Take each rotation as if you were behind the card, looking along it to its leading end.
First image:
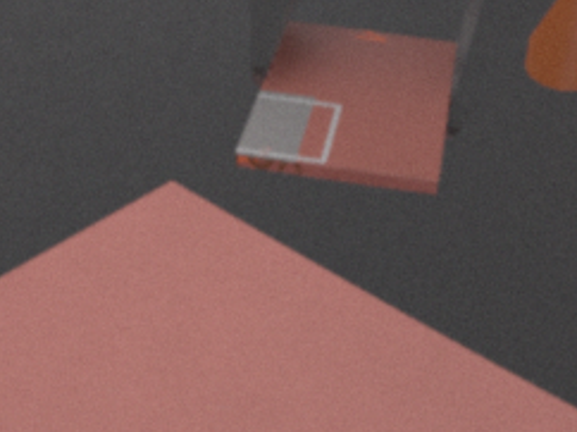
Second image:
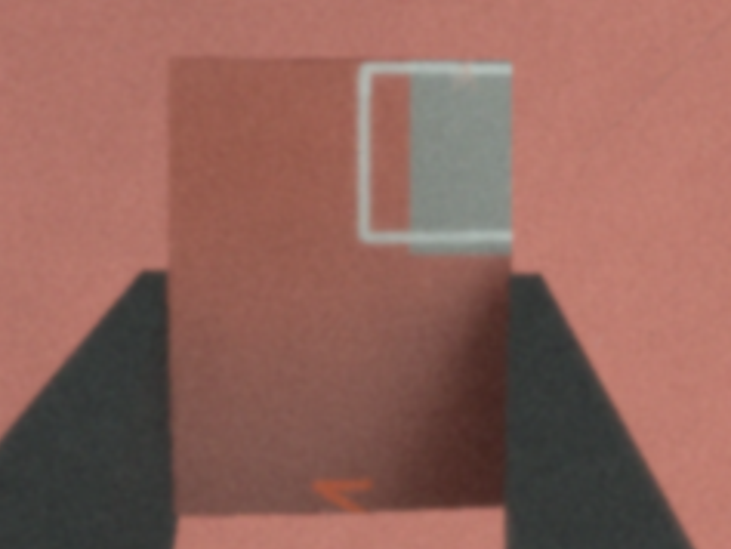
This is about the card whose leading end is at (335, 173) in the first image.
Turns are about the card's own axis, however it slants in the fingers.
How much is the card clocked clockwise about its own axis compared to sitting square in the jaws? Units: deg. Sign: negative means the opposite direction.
12
